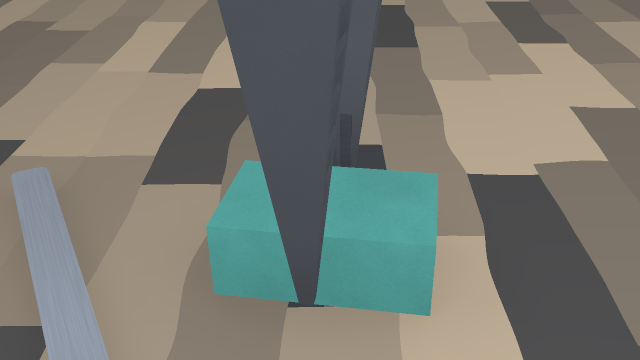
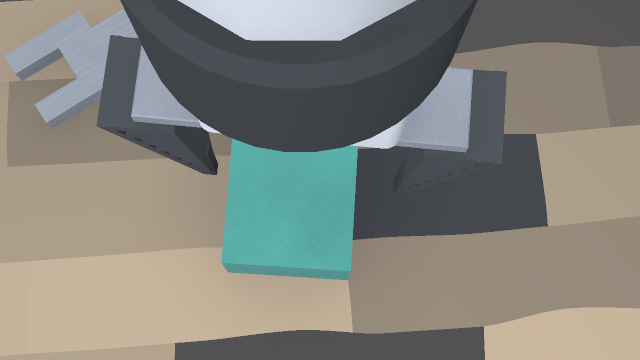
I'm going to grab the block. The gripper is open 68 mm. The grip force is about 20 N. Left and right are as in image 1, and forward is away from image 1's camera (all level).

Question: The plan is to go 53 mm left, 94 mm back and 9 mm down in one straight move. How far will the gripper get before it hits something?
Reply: About 16 mm
